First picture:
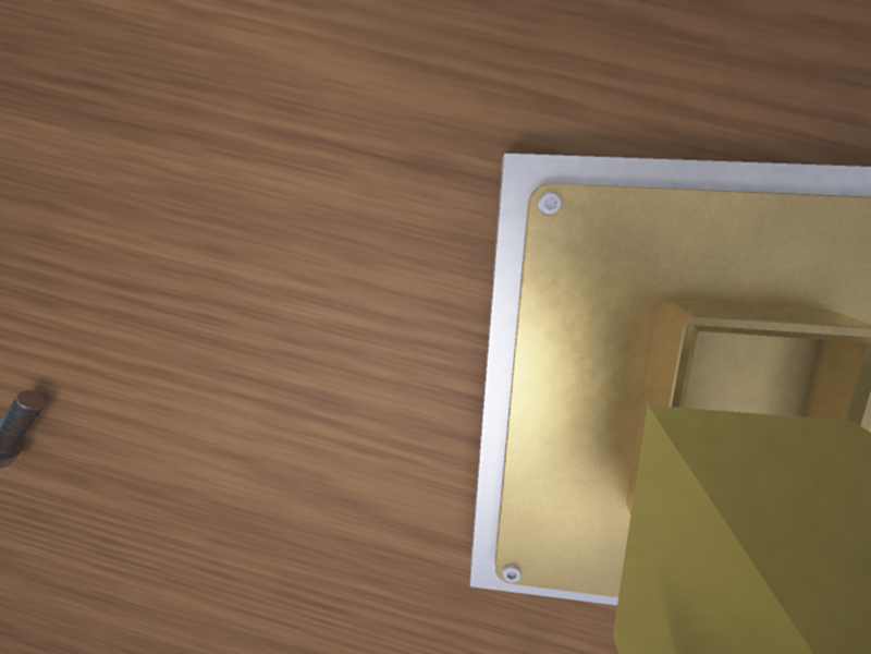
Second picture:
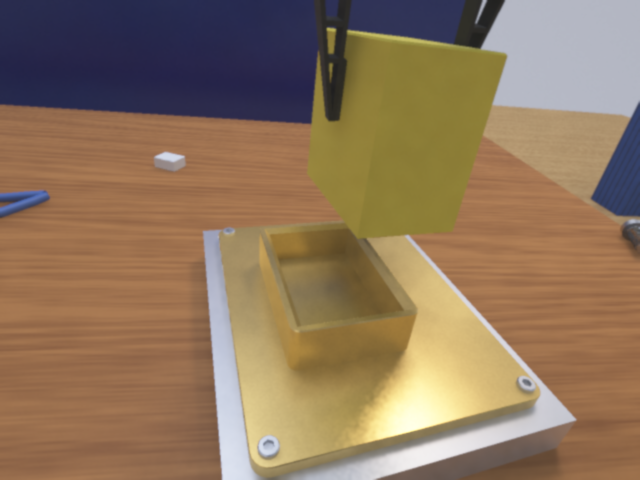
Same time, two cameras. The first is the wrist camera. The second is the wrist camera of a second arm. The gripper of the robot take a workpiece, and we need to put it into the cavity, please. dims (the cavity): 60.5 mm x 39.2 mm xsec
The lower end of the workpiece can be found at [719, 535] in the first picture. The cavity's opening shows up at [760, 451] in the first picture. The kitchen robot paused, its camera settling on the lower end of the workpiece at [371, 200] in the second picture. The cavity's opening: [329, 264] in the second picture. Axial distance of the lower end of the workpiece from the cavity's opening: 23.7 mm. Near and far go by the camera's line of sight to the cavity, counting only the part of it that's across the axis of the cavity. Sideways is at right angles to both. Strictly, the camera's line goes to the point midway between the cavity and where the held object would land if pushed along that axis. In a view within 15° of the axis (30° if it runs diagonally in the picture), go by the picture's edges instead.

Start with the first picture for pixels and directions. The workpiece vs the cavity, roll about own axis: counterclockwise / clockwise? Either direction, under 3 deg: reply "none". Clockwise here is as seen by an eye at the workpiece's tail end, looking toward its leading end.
none

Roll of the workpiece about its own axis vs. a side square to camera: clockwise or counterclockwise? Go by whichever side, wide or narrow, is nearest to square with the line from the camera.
Clockwise

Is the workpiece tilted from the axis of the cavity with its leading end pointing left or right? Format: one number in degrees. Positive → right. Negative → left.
+2.1

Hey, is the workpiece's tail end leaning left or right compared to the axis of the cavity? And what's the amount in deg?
2.1 deg left
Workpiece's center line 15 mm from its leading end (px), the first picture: [754, 590]
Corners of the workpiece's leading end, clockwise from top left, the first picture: [649, 406], [846, 421], [783, 652], [615, 629]
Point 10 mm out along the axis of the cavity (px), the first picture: [783, 473]
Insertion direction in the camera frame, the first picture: [0.12, -0.24, 0.96]
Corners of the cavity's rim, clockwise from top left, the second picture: [269, 230], [348, 224], [405, 306], [301, 321]
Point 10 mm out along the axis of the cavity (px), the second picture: [332, 243]
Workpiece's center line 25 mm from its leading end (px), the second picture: [382, 141]
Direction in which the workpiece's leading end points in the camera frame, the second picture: [-0.11, 0.86, 0.49]
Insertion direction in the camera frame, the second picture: [-0.09, 0.85, 0.52]
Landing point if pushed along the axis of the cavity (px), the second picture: [363, 248]
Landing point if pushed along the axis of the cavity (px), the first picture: [678, 475]
